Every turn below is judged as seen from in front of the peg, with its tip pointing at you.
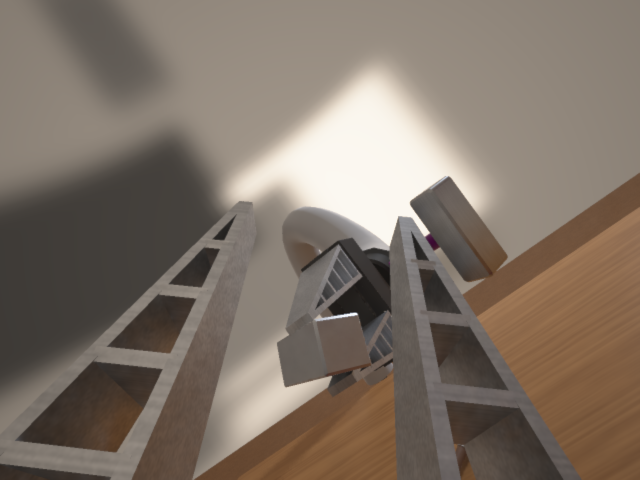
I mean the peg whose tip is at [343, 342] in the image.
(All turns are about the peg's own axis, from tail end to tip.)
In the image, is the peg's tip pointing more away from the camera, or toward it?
Toward
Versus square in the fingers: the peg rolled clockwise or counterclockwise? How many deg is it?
Clockwise, 26°
